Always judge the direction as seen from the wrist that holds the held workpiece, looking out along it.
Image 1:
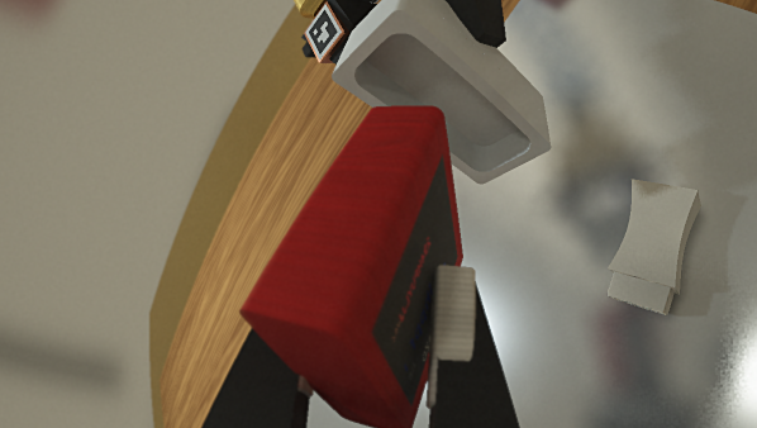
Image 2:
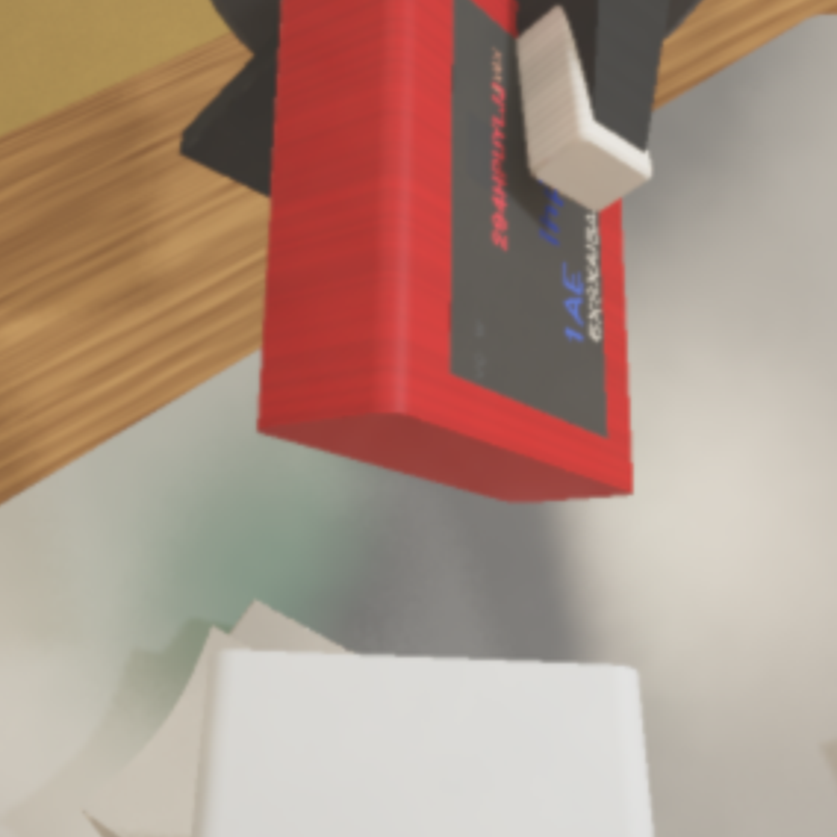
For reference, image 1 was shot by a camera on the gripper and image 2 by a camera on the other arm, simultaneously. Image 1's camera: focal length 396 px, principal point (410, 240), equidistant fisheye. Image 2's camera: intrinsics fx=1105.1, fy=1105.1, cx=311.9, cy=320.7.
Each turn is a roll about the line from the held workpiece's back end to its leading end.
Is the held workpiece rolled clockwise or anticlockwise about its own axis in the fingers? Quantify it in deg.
13.5 deg anticlockwise

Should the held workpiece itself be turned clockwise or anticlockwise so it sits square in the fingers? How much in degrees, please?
13.5 deg clockwise
